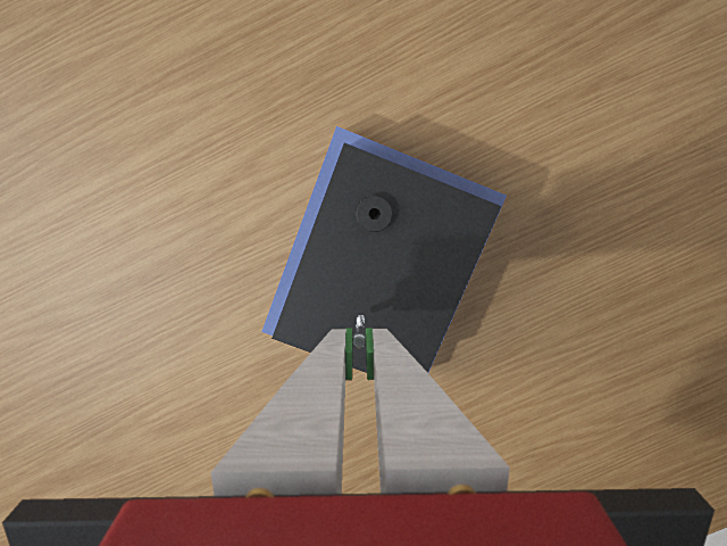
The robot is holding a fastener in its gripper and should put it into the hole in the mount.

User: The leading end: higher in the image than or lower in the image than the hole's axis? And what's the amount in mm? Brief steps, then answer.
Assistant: Leading end at (360, 318), hole at (374, 213)
Gap along the axis ≈ 2.5 mm
Pushed straight in, it lands at (360, 316)
Its miss has a component of 102.8 px down in the image
Scale that way ≈ 2.6 px/mm
Offset = 102.8 / 2.6 = 39.5 mm
Answer: Lower, 39.5 mm
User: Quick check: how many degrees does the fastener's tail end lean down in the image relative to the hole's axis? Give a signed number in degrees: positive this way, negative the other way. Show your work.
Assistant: Leading end at (360, 318)
20 mm back along its center line: (359, 334)
If it were straight, that would be at (361, 335)
The difference has a component of 0.9 px up in the image
At about 2.83 px/mm, that's 0.9 / 2.83 = 0.3 mm
Its tail end leans asin(0.3 / 20) = 1° that way, so its leading end points down in the image
Answer: -1
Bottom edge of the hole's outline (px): (374, 219)
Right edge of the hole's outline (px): (380, 213)
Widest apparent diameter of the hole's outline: 12 px
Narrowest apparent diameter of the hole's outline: 12 px
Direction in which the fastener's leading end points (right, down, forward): [0.02, -0.17, 0.98]
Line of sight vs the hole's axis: 4°
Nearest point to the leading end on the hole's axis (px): (374, 214)
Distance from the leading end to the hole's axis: 39.8 mm
